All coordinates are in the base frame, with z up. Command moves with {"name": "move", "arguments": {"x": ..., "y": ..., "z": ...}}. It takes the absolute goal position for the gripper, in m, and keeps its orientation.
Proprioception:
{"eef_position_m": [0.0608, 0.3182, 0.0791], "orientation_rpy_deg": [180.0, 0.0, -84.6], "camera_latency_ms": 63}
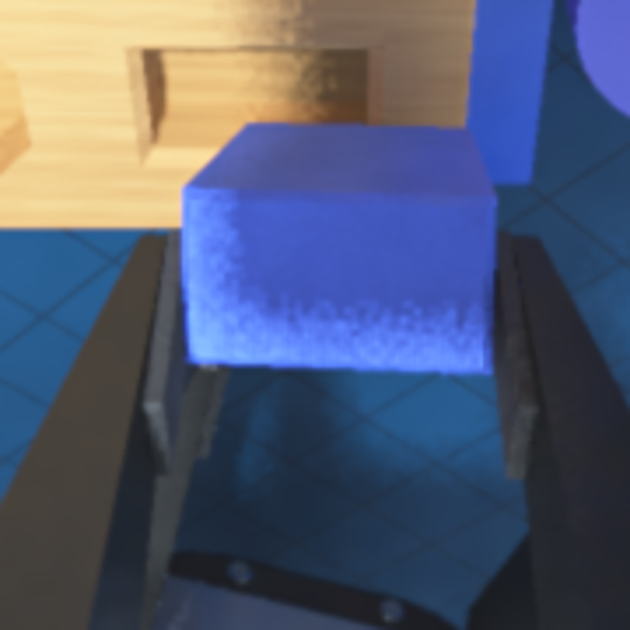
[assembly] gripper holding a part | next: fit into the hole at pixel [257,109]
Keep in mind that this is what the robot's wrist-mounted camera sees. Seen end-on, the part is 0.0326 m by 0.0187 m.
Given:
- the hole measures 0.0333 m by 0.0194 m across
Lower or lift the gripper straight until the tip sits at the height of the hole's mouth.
{"name": "move", "arguments": {"x": 0.0608, "y": 0.3182, "z": 0.0713}}
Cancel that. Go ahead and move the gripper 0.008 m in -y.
{"name": "move", "arguments": {"x": 0.0608, "y": 0.3102, "z": 0.0791}}
